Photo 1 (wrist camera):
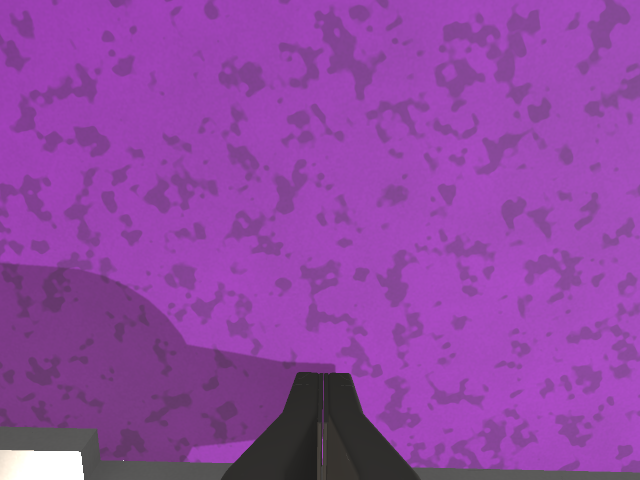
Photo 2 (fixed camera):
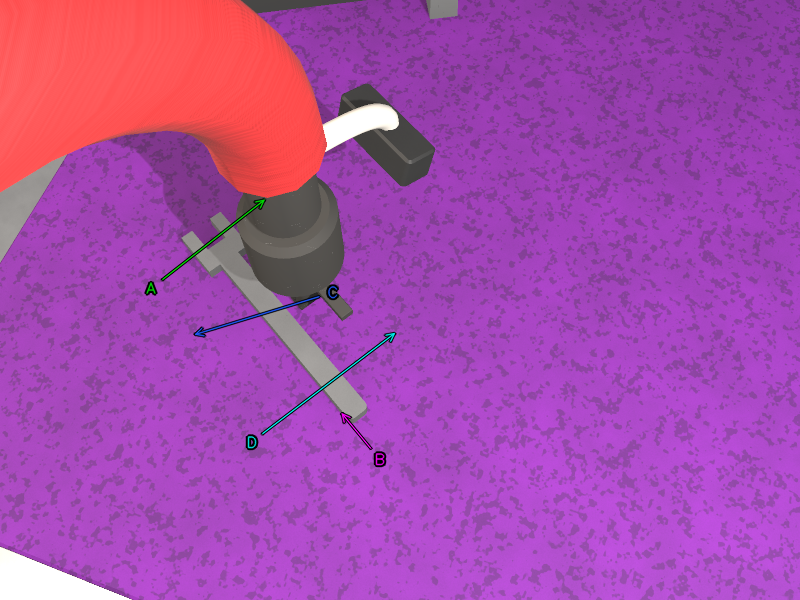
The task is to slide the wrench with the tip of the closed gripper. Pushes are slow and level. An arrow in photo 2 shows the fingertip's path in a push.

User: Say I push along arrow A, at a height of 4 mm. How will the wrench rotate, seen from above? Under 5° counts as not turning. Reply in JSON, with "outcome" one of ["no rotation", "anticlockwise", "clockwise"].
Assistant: {"outcome": "clockwise"}
